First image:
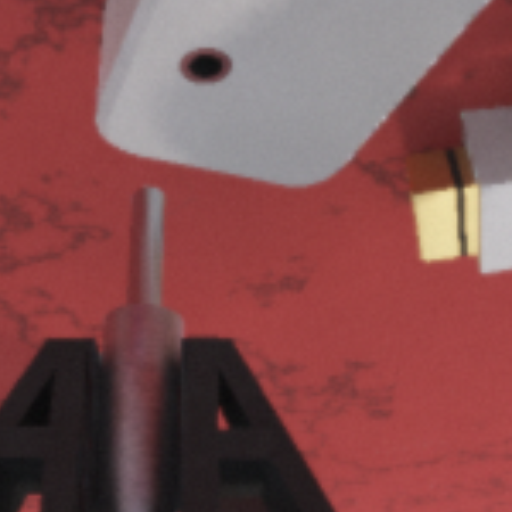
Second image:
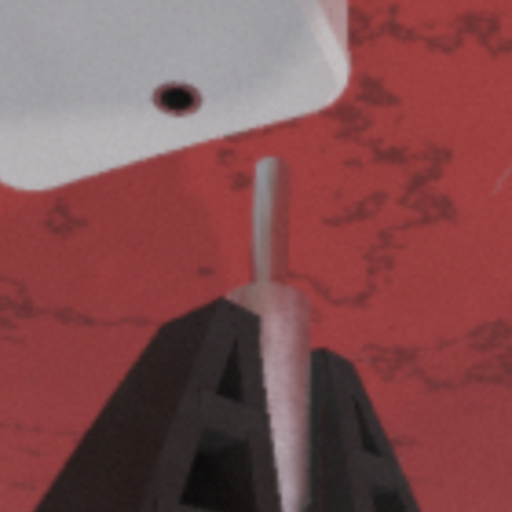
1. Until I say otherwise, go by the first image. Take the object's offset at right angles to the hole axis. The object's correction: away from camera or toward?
Toward the camera.
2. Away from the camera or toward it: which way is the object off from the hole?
away
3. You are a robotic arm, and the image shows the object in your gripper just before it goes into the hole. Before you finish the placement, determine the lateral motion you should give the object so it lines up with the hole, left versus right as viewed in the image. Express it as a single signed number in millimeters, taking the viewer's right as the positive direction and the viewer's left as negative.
+7.0 mm
